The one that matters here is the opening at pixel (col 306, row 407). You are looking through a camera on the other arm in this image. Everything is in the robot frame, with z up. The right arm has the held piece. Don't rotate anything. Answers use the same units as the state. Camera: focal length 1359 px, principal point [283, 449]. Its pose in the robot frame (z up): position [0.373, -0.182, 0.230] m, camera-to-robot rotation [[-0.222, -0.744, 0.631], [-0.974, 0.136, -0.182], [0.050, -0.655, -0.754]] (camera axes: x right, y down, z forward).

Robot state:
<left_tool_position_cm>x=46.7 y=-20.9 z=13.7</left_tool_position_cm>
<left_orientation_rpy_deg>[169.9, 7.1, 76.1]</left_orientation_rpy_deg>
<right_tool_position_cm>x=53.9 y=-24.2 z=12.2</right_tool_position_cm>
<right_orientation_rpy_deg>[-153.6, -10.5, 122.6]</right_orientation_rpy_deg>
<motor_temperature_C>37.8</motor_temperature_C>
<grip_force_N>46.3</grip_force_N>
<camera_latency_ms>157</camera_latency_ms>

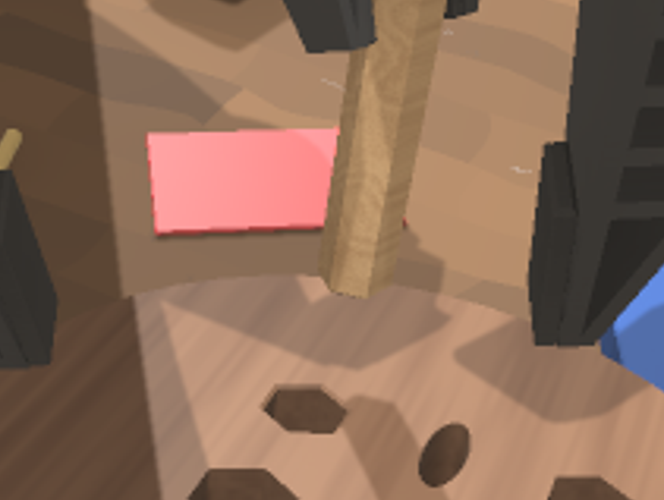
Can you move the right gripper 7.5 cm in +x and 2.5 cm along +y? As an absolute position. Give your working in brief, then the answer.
Now at x=53.9 y=-24.2 z=12.2
Move by x=7.5 y=2.5 z=0.0
x: 53.9 + 7.5 = 61.4
y: -24.2 + 2.5 = -21.7
z: 12.2 + 0.0 = 12.2
Answer: x=61.4 y=-21.7 z=12.2

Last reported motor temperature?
37.8 C

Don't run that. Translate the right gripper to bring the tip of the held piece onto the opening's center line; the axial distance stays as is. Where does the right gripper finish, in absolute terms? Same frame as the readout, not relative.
x=52.6 y=-23.3 z=12.5
